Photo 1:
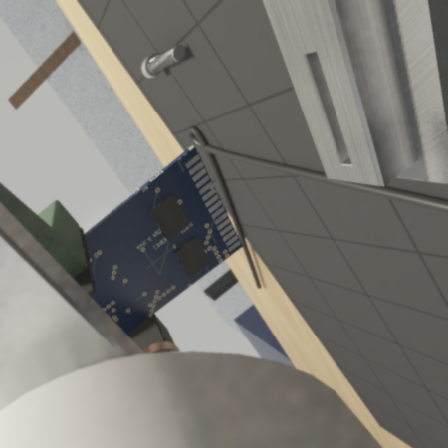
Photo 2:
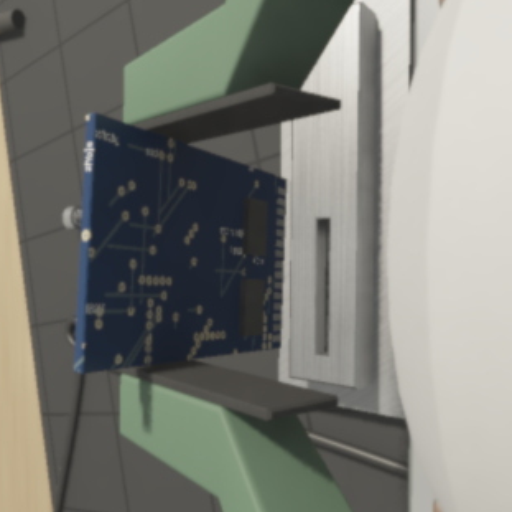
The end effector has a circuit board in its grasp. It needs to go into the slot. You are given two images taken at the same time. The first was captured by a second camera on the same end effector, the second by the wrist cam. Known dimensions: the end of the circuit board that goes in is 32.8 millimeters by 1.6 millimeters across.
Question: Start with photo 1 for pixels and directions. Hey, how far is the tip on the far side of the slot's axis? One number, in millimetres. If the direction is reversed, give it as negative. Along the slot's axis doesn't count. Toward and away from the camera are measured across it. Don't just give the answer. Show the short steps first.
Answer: Photo 1: tip at (219,199), slot at (329,114)
Photo 2: tip at (280,262), slot at (322,287)
Let g be the gap along the axis, d the offset away from photo 1's camera, and s the offset downward in photo 1
s ≈ -1.7 mm
In photo 1 it looks 25.9 mm out along the axis: 0.82 g + 0.57 d = 25.9
In photo 2 it looks 6.8 mm out along the axis: 0.37 g + 0.84 d - 0.4 s = 6.8
Solving: g = 38.2 mm, d = -9.6 mm
Answer: -9.6

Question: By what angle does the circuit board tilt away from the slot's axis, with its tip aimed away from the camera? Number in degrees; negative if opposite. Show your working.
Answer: If it were straight, the circuit board would be seen about 70° from end-on
It's seen about 68° from end-on
Its back end leans 70 - 68 = 2° closer to the camera, so its tip points farther from the camera
Answer: 2

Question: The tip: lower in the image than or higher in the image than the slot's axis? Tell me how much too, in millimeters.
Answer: 1.7 mm higher

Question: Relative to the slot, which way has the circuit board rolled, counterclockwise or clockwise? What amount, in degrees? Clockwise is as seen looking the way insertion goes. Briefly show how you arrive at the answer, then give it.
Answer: Across its tip, its midline runs from (193,145) to (241,245)
Matched to the slot, that would run from (193,145) to (241,245)
So it's rolled about 0°
Answer: 0°

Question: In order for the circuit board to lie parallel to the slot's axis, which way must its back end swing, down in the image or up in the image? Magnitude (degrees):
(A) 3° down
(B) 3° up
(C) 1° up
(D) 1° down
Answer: A

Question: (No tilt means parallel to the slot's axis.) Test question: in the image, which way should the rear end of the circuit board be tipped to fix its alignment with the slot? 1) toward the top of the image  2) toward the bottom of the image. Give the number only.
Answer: 2
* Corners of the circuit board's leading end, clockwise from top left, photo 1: (191,145), (195,145), (243,246), (239,244)
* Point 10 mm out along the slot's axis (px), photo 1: (297,141)
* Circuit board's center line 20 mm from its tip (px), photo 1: (156,249)
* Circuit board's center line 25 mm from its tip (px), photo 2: (212,255)
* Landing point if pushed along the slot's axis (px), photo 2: (350,261)
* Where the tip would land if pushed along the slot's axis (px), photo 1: (347,90)
